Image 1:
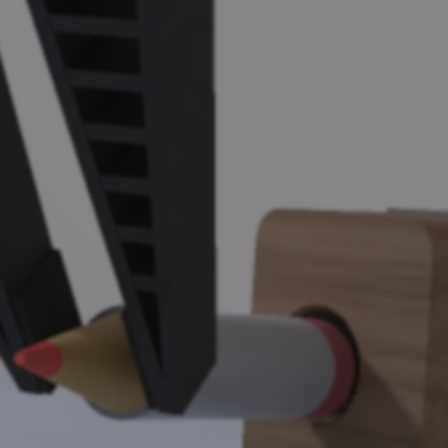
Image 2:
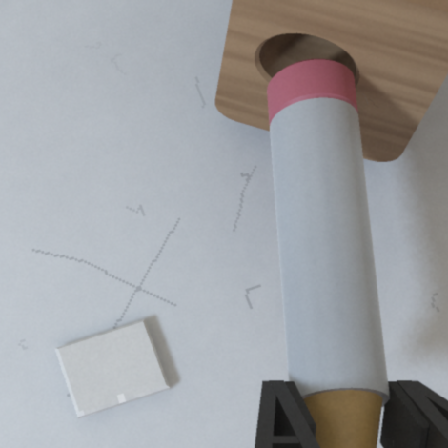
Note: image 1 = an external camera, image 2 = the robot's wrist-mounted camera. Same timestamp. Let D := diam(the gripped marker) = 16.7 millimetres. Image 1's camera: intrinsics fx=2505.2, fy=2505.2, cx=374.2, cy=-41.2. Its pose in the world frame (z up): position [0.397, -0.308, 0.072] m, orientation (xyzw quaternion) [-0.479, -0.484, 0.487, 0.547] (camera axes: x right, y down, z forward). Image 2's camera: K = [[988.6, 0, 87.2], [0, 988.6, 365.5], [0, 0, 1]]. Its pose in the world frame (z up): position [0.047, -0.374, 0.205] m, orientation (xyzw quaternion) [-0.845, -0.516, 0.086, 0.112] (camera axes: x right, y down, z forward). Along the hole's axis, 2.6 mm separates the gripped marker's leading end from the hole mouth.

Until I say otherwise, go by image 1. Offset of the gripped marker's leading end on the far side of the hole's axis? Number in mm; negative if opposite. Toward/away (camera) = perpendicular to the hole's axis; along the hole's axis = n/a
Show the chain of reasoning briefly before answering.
Image 1: leading end at (311, 368), hole at (316, 365)
Image 2: leading end at (309, 82), hole at (306, 68)
Let g be the gap along the axis, d the offset away from image 1's camera, and s the offset downward in image 1
s ≈ 0.5 mm
In image 1 it looks 0.8 mm out along the axis: 0.7 g + 0.72 d = 0.8
In image 2 it looks 1.5 mm across the axis (right is positive): -0.99 d + 0.13 s = 1.5
Solving: g = 2.6 mm, d = -1.4 mm
=> -1.4

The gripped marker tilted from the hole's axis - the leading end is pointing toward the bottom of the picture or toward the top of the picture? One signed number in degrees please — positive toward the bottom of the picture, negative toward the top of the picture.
2

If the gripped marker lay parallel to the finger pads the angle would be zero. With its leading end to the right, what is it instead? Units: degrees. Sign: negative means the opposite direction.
0

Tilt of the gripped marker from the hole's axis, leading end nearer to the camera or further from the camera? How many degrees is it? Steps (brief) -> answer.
Leading end at (311, 368)
50 mm back along its center line: (174, 363)
If it were straight, that would be at (86, 376)
The difference has a component of 73.5 px nearer to the camera
At about 4.36 px/mm, that's 73.5 / 4.36 = 16.9 mm
Its back end leans asin(16.9 / 50) = 20° that way, so its leading end points further from the camera
=> 20 degrees further
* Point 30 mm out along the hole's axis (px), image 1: (187, 369)
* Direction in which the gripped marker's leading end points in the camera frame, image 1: [0.39, 0.16, 0.90]
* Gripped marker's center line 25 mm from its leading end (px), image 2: (320, 194)
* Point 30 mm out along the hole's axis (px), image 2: (262, 200)
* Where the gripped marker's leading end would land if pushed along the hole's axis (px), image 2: (313, 71)
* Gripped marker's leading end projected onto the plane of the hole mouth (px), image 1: (322, 368)

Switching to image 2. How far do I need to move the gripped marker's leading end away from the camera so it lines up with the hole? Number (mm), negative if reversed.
-0.3
